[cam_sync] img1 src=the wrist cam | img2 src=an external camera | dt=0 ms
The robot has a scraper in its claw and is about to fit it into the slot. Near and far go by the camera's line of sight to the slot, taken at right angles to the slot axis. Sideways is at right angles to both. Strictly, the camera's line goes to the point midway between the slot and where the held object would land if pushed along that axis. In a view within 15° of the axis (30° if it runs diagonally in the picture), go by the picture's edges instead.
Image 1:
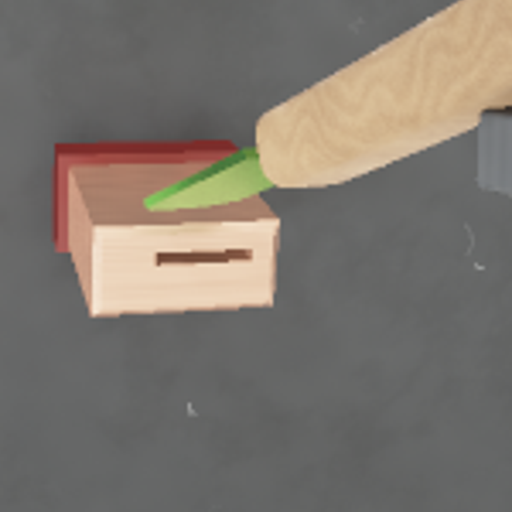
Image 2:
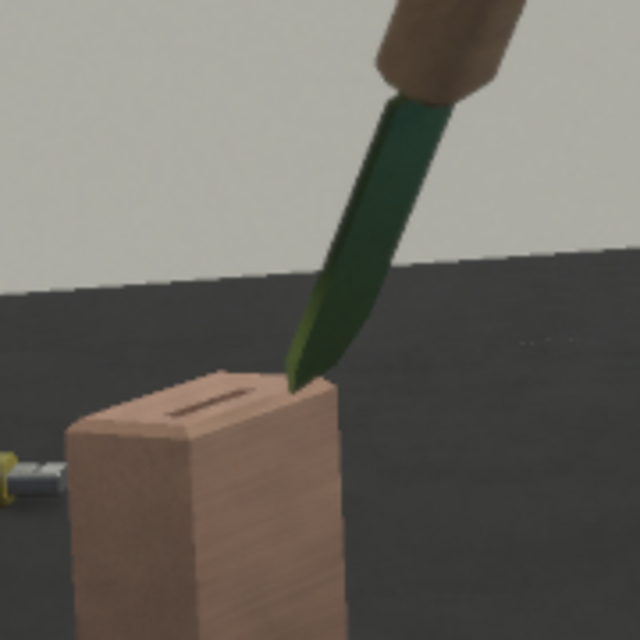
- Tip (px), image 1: (178, 206)
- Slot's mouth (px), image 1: (204, 257)
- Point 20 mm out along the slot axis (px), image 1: (227, 293)
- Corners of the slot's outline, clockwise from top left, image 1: (155, 253), (252, 248), (251, 260), (154, 265)
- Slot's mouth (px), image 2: (209, 402)
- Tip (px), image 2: (312, 378)
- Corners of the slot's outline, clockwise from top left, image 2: (160, 416), (239, 389), (256, 390), (177, 417)
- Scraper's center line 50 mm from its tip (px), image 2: (420, 106)
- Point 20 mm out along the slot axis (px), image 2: (203, 273)
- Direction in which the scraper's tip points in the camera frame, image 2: [-0.20, 0.75, 0.63]
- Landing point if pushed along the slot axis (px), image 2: (313, 398)
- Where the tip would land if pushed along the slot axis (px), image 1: (175, 201)
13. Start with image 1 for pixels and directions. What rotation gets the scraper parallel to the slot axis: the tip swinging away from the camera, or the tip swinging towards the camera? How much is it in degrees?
Towards, 21.0°
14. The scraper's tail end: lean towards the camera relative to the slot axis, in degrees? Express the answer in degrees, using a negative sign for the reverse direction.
+21.0
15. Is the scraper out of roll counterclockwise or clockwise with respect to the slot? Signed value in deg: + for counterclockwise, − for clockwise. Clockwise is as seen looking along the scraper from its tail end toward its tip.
+1.3
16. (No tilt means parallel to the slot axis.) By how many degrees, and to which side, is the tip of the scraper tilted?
24.8° to the left
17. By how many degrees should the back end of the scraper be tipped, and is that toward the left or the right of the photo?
24.8°, toward the left.
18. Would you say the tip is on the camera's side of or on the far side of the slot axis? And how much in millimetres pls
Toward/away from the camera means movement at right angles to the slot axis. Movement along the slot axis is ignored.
Camera's side, 15.7 mm
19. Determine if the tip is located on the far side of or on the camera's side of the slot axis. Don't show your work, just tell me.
Camera's side
